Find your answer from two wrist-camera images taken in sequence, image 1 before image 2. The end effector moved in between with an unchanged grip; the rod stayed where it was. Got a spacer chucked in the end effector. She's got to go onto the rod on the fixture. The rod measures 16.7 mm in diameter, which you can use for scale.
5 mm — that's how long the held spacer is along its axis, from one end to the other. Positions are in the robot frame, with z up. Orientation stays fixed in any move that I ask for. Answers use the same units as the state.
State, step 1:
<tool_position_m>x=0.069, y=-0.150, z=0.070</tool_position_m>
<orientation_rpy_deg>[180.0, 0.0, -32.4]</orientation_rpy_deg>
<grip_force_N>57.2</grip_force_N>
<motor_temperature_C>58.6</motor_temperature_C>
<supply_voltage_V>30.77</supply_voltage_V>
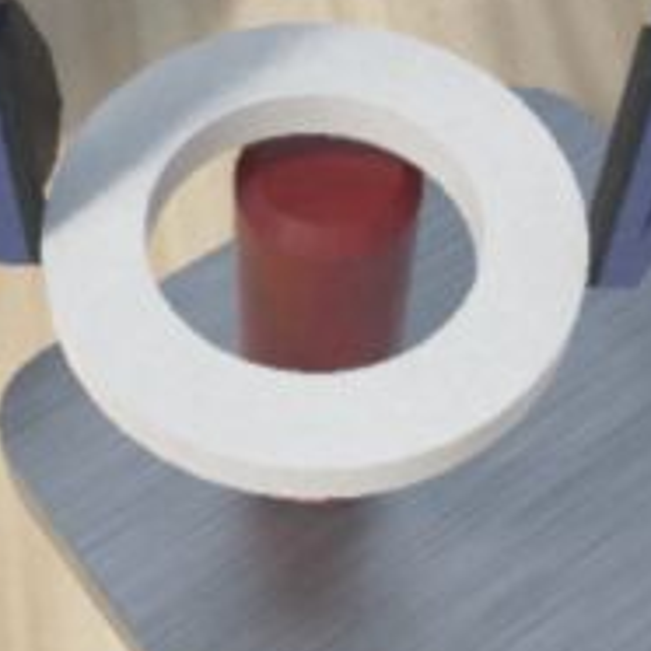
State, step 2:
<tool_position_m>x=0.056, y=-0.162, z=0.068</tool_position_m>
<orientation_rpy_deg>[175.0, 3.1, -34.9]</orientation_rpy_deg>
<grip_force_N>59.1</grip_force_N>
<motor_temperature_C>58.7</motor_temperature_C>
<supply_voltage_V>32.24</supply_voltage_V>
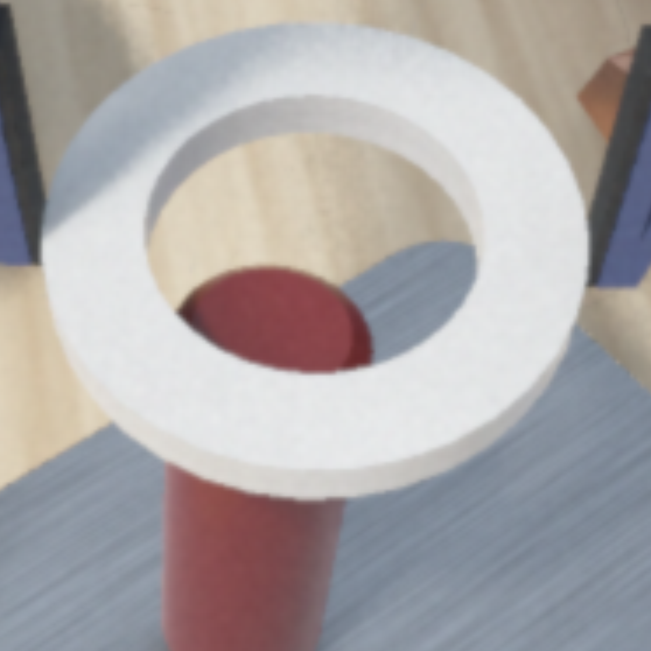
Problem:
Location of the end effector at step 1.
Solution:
x=0.069, y=-0.150, z=0.070
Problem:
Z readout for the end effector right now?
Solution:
0.068
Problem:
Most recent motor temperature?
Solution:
58.7 C
